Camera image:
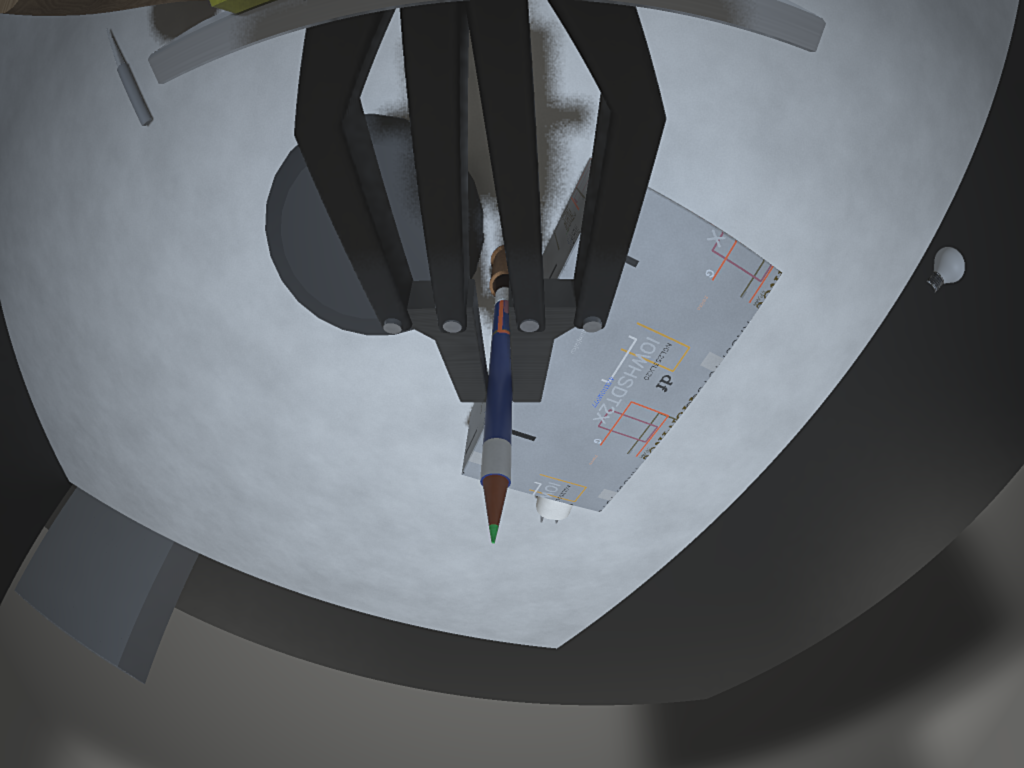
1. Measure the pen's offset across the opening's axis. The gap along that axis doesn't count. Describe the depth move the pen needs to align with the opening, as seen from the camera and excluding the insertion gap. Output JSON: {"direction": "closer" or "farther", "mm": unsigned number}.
{"direction": "farther", "mm": 0.9}

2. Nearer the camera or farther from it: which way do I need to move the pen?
Farther from it.

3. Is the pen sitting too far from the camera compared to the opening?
No

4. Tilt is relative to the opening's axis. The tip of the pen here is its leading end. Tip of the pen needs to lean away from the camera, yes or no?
Yes

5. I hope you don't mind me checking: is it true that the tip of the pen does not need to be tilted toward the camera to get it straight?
Yes

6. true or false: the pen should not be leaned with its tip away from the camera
false
